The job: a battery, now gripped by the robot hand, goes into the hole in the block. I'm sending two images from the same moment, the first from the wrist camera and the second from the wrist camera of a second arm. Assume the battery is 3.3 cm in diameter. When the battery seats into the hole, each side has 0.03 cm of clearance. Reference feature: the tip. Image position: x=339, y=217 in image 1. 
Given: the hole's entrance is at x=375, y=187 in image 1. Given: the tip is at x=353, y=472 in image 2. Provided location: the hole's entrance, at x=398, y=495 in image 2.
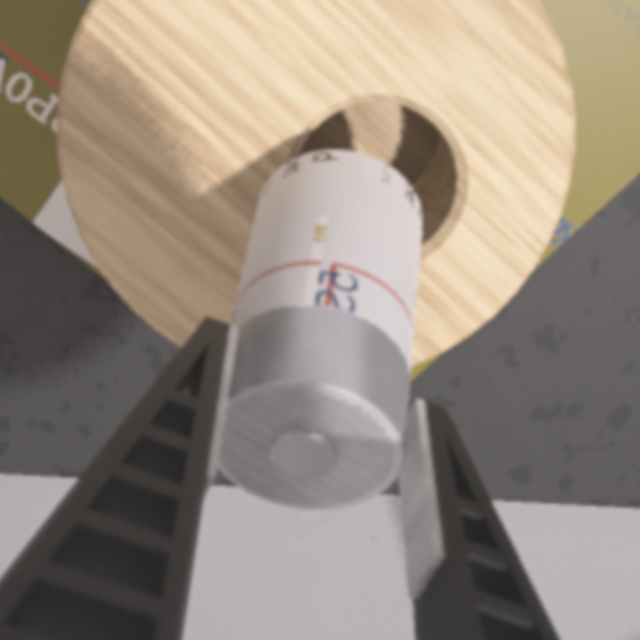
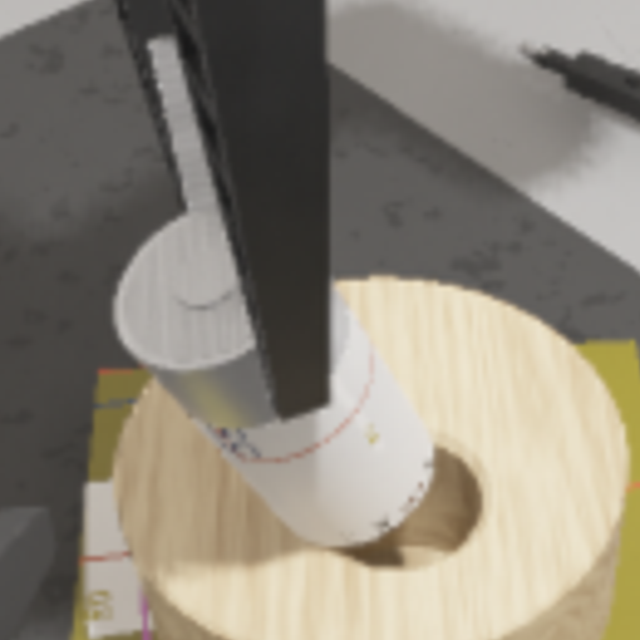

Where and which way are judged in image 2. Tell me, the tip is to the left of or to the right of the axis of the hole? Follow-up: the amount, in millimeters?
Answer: 8.1 mm left
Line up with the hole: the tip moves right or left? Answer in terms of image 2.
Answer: Right
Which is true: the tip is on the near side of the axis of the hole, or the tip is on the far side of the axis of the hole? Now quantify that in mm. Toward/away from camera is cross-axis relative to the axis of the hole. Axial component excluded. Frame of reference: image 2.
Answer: 2.5 mm to the far side
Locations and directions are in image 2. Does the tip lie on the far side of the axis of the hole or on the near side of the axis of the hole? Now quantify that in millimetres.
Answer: 2.5 mm to the far side
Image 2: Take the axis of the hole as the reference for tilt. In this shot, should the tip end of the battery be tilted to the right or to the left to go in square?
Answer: It should be tilted to the left.
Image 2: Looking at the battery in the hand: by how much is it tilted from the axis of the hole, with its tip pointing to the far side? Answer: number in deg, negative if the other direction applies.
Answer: 7
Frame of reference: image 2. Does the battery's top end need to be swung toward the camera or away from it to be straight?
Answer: The top end needs to be swung away from the camera.
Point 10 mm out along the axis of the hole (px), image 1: x=378, y=204
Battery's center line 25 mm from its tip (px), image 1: x=326, y=303
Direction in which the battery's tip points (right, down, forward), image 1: [0.11, -0.75, 0.65]
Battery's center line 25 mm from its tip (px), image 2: x=302, y=403
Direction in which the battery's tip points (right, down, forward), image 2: [0.23, 0.45, 0.86]
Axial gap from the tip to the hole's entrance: 5.3 mm
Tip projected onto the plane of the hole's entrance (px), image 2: x=355, y=489
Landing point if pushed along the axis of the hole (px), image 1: x=339, y=208
